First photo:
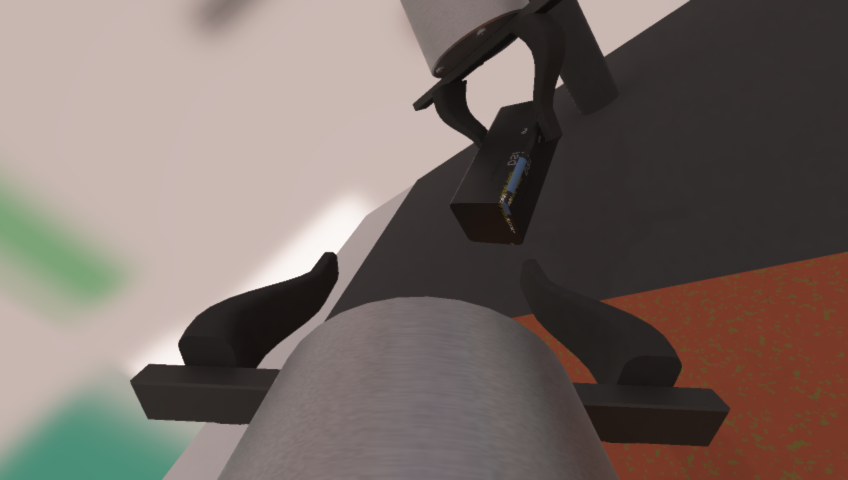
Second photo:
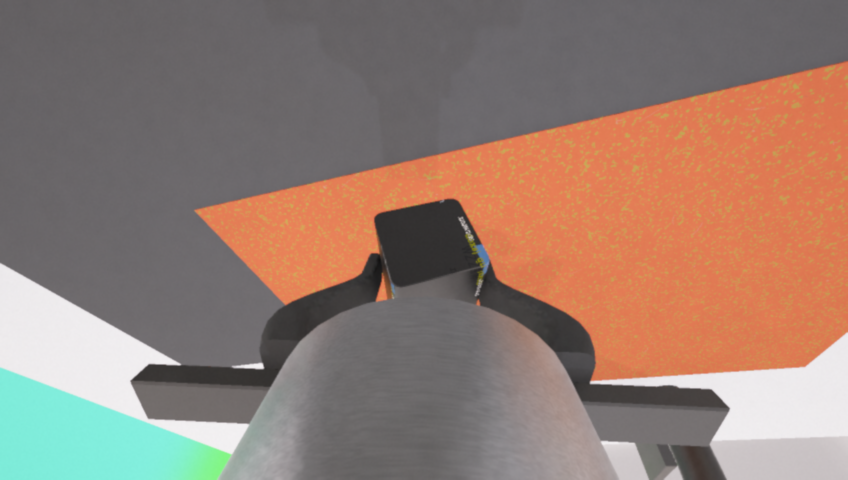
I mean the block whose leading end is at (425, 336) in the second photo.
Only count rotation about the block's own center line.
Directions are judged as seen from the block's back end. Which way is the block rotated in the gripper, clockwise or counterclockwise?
counterclockwise

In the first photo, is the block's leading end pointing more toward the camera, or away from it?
toward

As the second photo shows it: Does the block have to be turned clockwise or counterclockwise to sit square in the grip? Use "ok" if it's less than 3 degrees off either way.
clockwise

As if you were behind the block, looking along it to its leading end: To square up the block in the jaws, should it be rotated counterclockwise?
no
